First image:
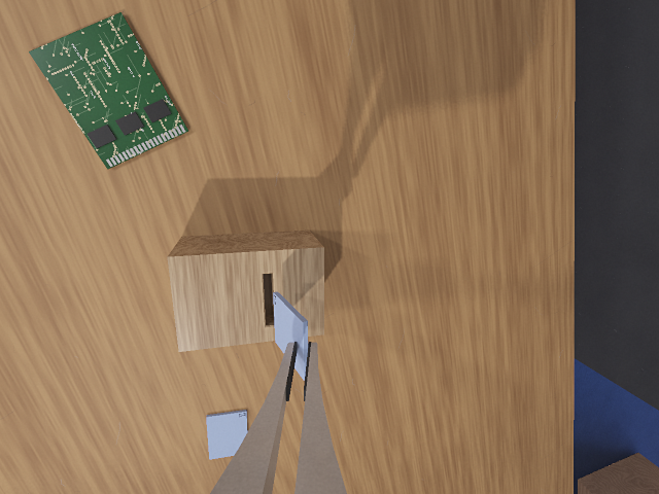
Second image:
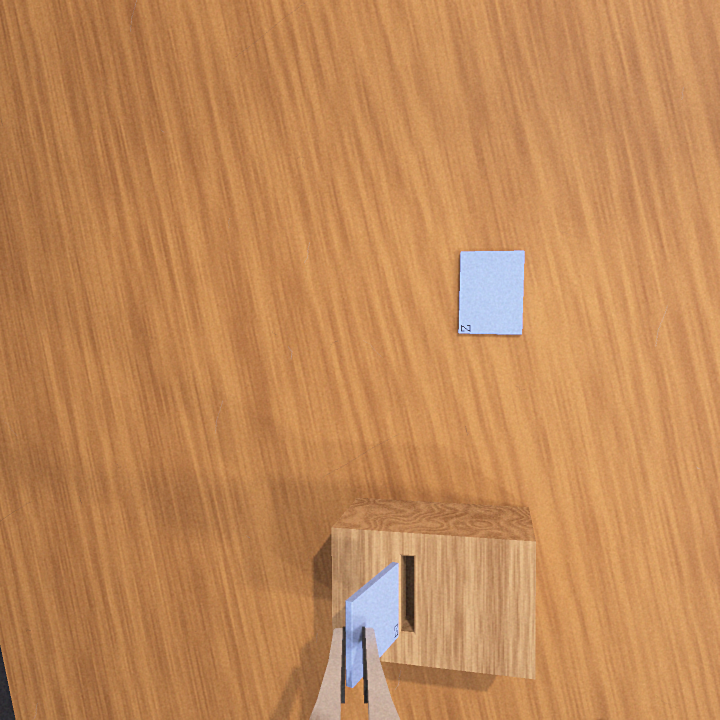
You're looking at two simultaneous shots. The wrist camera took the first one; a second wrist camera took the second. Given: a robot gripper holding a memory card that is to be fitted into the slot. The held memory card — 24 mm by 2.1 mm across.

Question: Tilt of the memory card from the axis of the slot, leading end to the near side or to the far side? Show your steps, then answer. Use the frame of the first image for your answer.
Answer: Leading end at (276, 316)
30 mm back along its center line: (303, 348)
If it were straight, that would be at (284, 352)
The difference has a component of 2.7 px to the far side
At about 2.38 px/mm, that's 2.7 / 2.38 = 1.1 mm
Its tail end leans asin(1.1 / 30) = 2° that way, so its leading end points to the near side
=> Near side

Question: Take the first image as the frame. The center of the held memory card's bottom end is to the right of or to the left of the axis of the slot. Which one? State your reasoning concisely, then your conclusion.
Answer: Leading end at (276, 316), slot at (269, 300)
Gap along the axis ≈ 11.4 mm
Pushed straight in, it lands at (274, 306)
Its miss has a component of 3.4 px right
Scale that way ≈ 2.15 px/mm
Offset = 3.4 / 2.15 = 1.6 mm
=> Right

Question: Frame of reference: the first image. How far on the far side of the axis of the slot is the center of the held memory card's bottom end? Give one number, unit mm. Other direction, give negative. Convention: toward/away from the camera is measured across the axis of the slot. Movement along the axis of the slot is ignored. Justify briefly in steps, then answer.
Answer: The first image: leading end at (276, 316), slot at (269, 300)
The second image: leading end at (395, 598), slot at (407, 594)
Let g be the gap along the axis, d the offset away from the first image's camera, and s the offset to the right in the first image
s ≈ 1.6 mm
In the first image it looks 7.8 mm out along the axis: 0.4 g + 0.92 d - 0.01 s = 7.8
In the second image it looks 2.6 mm out along the axis: 0.42 g - 0.81 d + 0.4 s = 2.6
Solving: g = 11.5 mm, d = 3.5 mm
=> +3.5

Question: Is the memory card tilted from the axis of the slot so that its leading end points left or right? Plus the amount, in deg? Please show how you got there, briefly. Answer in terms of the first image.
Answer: Leading end at (276, 316)
30 mm back along its center line: (303, 348)
If it were straight, that would be at (284, 352)
The difference has a component of 20.2 px right
At about 2.74 px/mm, that's 20.2 / 2.74 = 7.4 mm
Its tail end leans asin(7.4 / 30) = 14° that way, so its leading end points left
=> 14 deg left

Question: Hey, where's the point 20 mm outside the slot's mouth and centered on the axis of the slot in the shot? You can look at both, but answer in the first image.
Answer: (272, 319)

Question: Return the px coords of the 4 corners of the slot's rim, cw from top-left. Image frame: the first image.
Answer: (263, 274), (273, 273), (275, 325), (265, 326)

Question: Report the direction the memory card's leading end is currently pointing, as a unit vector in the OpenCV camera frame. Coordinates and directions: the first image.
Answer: [-0.47, -0.23, 0.85]

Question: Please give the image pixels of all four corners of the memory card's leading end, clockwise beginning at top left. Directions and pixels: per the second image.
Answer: (392, 561), (398, 562), (398, 636), (392, 634)

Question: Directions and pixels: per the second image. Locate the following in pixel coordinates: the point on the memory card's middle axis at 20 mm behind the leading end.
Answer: (368, 625)

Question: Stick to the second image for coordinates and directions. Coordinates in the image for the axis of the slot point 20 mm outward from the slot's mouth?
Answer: (397, 622)

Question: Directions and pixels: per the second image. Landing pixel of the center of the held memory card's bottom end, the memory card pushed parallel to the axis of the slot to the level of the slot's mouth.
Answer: (401, 584)

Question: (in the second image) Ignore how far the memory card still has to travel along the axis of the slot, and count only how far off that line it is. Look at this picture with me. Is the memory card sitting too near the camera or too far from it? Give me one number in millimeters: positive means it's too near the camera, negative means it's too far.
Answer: +2.4 mm

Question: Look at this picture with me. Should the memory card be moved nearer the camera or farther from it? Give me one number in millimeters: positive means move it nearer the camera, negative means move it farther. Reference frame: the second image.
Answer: -2.4 mm
